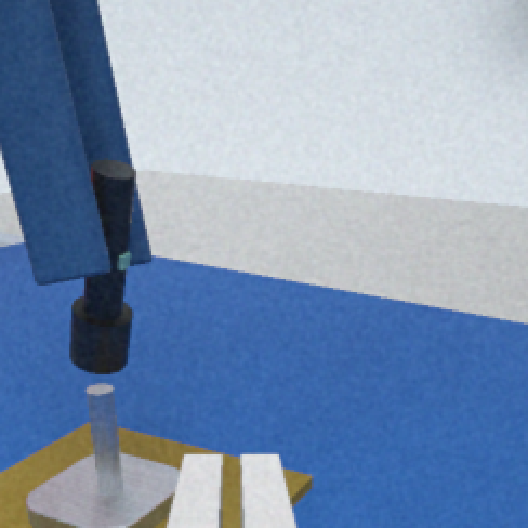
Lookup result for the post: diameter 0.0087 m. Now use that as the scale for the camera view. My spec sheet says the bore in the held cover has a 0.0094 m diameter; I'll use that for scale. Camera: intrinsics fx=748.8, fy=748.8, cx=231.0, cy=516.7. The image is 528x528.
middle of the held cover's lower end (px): x=98, y=358
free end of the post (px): x=99, y=389
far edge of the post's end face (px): x=99, y=384
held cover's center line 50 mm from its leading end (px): x=111, y=201
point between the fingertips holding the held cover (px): x=98, y=273
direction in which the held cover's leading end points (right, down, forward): [-0.19, 0.69, 0.69]
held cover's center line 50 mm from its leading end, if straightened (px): x=79, y=186
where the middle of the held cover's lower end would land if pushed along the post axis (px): x=101, y=385

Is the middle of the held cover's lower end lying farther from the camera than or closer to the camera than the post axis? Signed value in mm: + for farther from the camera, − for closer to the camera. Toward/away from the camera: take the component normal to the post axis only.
3

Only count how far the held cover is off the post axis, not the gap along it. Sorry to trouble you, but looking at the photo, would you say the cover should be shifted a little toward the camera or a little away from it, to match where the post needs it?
toward

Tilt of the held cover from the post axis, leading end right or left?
left

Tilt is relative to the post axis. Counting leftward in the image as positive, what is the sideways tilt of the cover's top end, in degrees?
-9°

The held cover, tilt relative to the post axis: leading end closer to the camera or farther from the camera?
farther

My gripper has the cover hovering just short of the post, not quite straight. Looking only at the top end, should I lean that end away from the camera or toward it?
Away from the camera.
